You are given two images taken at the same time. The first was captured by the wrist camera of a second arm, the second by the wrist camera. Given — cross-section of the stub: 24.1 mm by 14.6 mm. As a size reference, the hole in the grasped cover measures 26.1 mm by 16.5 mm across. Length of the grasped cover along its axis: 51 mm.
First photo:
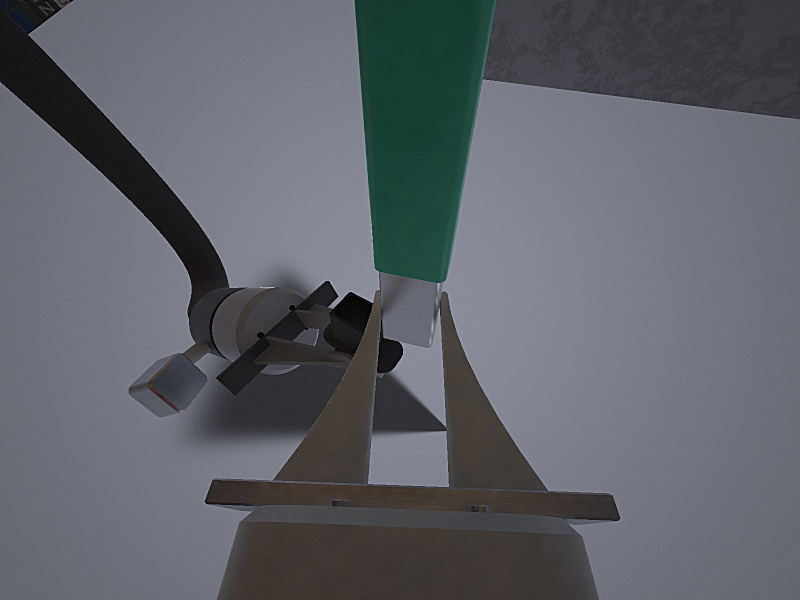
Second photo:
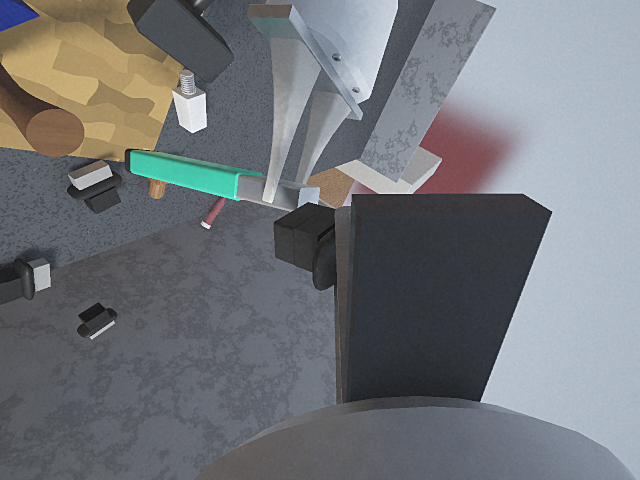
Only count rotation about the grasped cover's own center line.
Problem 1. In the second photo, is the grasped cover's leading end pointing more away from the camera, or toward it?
away
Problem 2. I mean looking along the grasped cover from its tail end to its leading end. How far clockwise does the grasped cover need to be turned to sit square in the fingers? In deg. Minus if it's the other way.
0
